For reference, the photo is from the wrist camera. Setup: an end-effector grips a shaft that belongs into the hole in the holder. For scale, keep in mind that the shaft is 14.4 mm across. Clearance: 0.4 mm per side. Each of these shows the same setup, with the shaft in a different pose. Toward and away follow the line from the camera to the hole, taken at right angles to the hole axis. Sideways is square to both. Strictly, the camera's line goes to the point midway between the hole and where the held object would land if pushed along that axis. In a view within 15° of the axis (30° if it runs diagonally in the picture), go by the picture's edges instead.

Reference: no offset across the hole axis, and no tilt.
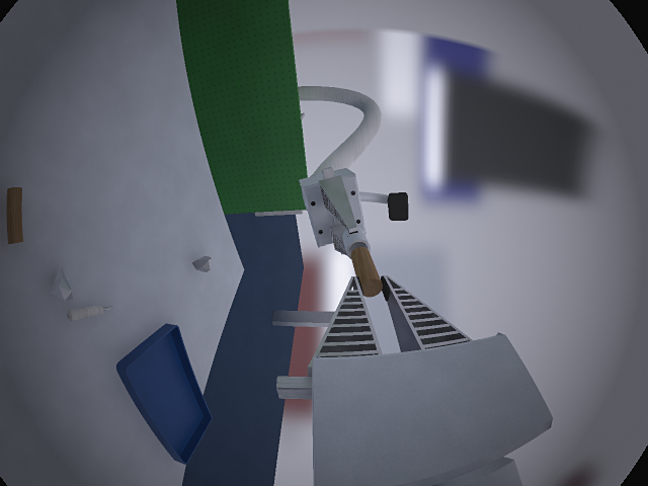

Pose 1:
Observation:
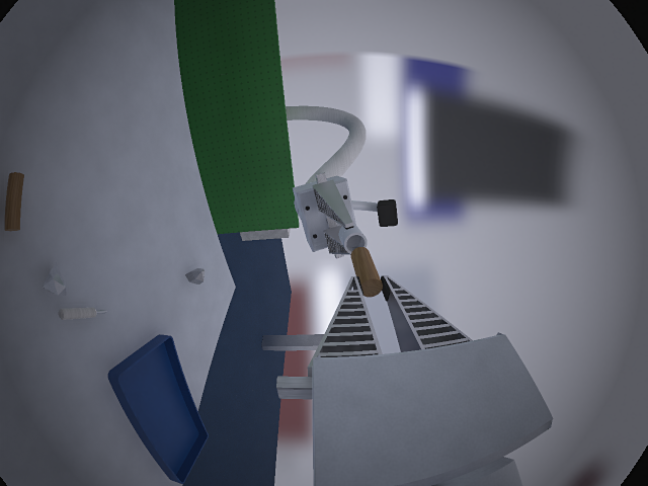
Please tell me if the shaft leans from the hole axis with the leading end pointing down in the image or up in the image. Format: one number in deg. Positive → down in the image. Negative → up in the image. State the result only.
-6
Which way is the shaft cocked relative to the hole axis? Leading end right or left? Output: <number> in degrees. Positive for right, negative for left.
+4
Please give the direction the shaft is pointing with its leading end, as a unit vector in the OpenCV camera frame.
[-0.01, -0.50, 0.87]

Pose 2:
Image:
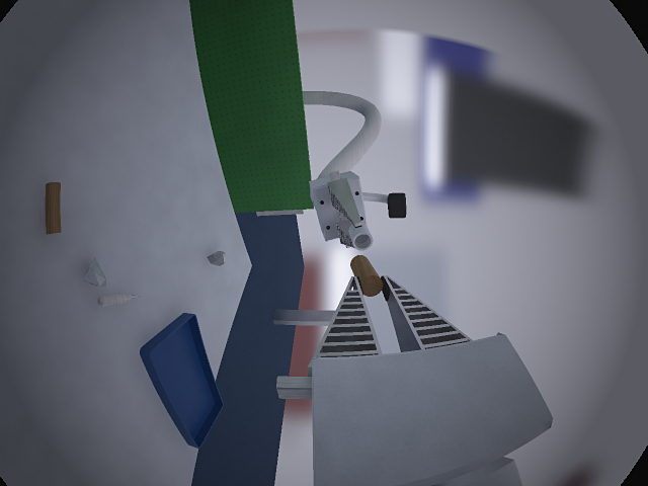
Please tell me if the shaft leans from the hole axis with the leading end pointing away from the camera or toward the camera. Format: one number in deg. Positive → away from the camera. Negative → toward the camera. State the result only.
+12
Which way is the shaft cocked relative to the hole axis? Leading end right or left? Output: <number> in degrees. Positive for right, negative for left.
-5
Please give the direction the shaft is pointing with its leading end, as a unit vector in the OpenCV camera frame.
[-0.01, -0.29, 0.96]

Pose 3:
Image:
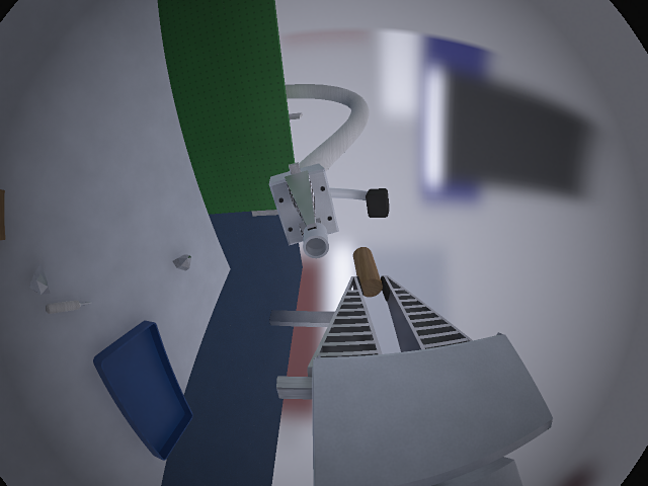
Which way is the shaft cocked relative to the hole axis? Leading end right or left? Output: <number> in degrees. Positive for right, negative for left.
+3
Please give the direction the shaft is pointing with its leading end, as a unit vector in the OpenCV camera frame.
[0.03, -0.50, 0.87]

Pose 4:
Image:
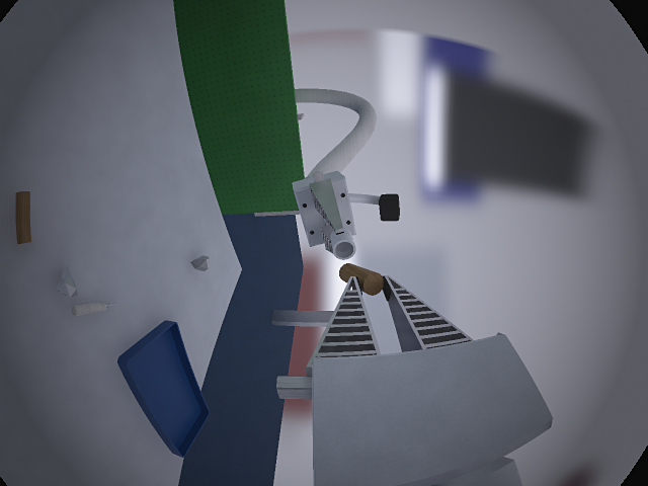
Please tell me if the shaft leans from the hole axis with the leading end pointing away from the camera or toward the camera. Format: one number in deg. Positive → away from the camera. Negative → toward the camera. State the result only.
+19
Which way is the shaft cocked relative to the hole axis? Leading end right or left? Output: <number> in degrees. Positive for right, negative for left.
-21
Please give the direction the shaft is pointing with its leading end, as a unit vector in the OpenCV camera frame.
[-0.28, -0.09, 0.96]

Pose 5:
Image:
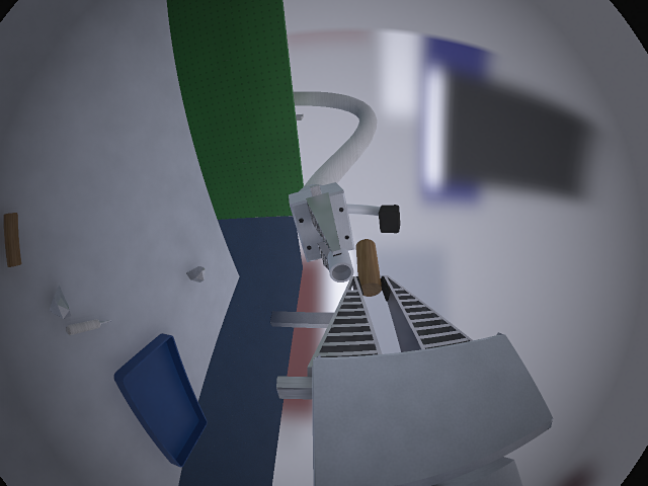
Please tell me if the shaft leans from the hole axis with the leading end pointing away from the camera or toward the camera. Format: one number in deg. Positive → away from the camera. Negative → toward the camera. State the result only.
-12
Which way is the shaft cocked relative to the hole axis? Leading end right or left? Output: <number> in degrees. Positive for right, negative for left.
+9
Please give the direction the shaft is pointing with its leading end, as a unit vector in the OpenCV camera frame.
[0.07, -0.70, 0.71]

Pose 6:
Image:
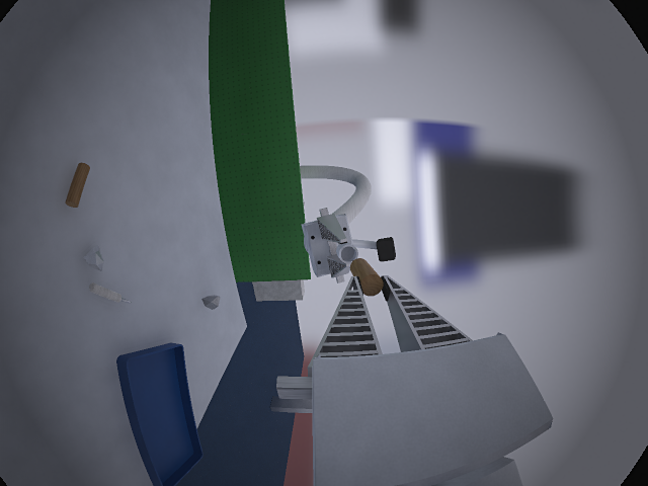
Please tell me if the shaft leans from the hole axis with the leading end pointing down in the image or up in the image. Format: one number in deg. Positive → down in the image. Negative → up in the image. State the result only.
-4
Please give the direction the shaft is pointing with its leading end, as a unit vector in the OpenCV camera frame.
[-0.02, -0.21, 0.98]
